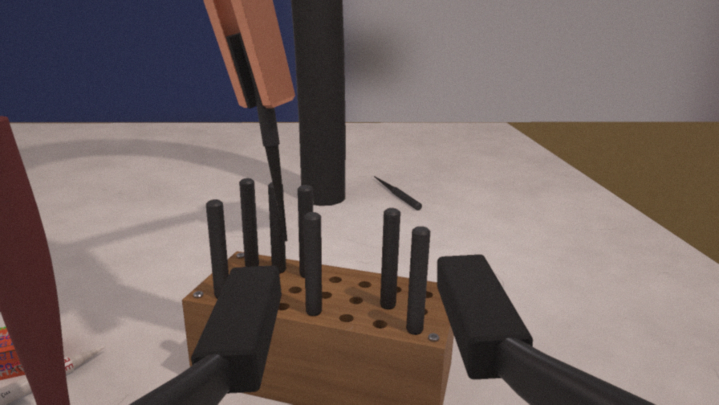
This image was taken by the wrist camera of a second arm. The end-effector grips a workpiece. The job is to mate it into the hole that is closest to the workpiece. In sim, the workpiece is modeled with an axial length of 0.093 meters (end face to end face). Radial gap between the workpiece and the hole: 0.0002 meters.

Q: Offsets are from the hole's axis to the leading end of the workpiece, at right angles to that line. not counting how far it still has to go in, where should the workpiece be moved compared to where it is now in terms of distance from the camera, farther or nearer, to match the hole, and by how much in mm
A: farther, 2.6 mm

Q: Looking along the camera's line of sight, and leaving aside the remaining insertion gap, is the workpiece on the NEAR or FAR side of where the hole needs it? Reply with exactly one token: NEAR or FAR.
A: NEAR

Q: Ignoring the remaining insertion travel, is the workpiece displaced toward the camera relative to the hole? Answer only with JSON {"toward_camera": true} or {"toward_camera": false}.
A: {"toward_camera": true}

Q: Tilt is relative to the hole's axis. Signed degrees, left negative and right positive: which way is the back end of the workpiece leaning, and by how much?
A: -6°

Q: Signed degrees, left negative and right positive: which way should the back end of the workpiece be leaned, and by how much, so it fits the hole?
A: +6°

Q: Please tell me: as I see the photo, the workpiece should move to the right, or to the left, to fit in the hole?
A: To the right

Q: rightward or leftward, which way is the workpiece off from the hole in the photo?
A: leftward

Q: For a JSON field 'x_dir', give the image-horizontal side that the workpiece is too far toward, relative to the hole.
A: left

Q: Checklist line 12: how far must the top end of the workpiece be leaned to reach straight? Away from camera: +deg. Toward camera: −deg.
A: -6°

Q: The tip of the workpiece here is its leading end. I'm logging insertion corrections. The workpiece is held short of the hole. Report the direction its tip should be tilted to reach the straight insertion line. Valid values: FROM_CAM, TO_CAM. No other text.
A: FROM_CAM

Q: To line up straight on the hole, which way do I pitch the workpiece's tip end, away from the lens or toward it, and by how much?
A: Away from the lens, 6°
